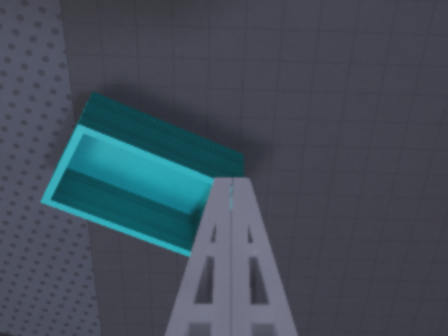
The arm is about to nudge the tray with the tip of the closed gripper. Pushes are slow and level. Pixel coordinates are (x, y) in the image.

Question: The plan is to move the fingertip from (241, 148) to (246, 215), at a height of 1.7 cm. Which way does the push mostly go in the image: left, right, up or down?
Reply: down

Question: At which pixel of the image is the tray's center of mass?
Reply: (146, 172)

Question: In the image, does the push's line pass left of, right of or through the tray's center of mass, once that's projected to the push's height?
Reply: Right of it

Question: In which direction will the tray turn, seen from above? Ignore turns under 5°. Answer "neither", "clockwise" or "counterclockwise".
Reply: clockwise
